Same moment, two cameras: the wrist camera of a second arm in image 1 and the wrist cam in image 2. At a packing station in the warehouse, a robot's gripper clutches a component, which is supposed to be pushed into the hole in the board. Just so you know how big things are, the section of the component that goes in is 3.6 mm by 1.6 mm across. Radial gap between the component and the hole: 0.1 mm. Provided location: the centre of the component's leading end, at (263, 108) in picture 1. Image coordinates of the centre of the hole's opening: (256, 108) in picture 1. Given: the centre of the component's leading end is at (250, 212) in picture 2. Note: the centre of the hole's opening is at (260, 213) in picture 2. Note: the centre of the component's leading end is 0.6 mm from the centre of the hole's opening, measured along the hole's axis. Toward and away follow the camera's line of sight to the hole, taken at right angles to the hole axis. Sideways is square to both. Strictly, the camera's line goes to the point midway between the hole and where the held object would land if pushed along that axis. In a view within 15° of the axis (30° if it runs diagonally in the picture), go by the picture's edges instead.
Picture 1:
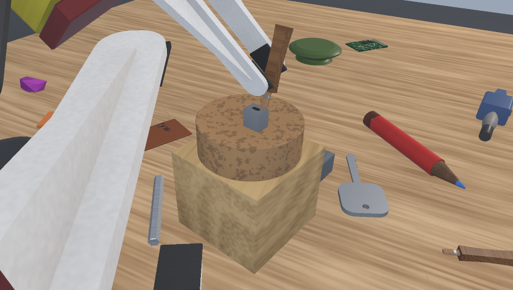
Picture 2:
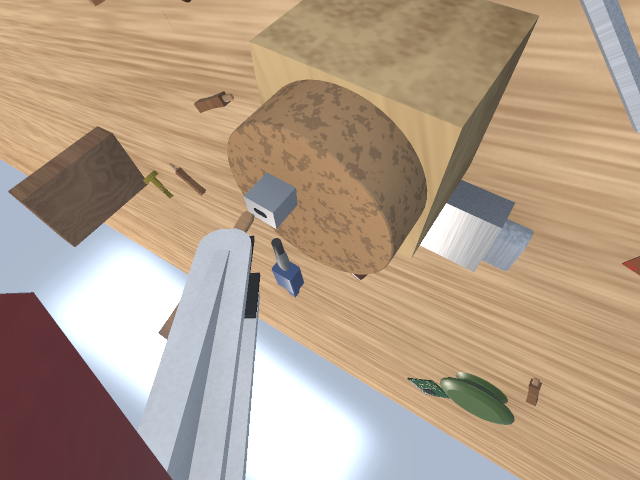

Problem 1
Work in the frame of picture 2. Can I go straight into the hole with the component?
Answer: No. Swing the component's back end 11° to the left and 18° nearer to the camera, pivoting on its tip. Move the component 0.17 cm to the right and 0.29 cm nearer to the camera. Then slide it straight in.
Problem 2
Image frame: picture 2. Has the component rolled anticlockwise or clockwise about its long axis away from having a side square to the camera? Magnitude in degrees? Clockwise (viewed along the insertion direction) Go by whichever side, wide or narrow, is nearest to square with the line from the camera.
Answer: Can't tell exactly from this view: somewhere between 5° anticlockwise and 37° anticlockwise. A closer look or another angle would help.
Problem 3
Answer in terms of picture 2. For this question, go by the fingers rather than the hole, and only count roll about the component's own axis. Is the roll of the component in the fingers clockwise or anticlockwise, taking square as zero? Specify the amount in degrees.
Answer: Unclear from this view: somewhere between 33° clockwise and 3° clockwise. I'd look again from closer, or from another side.
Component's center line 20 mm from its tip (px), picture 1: (275, 63)
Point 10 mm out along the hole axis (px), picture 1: (256, 87)
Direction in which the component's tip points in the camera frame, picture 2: [0.50, -0.86, 0.09]
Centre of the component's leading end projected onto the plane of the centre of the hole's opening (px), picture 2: (251, 211)
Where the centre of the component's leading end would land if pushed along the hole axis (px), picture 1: (263, 109)
